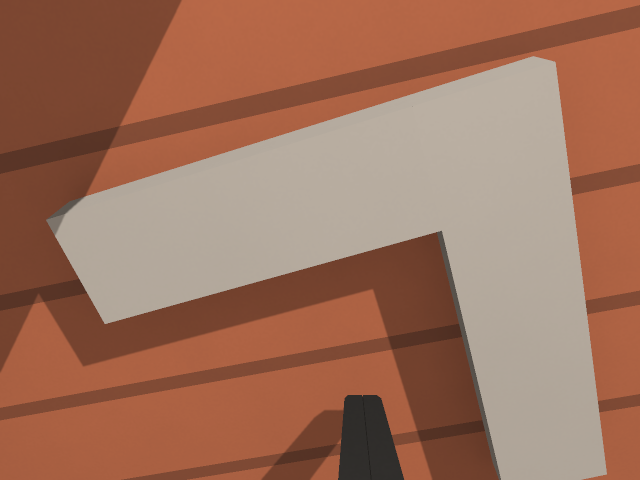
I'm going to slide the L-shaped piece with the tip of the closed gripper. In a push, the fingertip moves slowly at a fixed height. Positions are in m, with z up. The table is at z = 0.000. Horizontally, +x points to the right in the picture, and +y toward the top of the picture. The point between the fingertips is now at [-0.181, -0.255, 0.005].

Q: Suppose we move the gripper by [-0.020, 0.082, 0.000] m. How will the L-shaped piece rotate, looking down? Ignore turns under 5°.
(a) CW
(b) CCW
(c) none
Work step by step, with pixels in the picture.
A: The push goes from [362, 400] to [268, 50].
In the picture, it goes mostly up.
The center of mass is at [409, 270].
The push's line passes left of the center of mass.
Pushing up, left of the center of mass, turns it clockwise.
Answer: a

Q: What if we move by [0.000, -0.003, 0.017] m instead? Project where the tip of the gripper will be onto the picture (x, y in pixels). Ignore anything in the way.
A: [368, 461]

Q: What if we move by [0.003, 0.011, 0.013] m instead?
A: [381, 403]
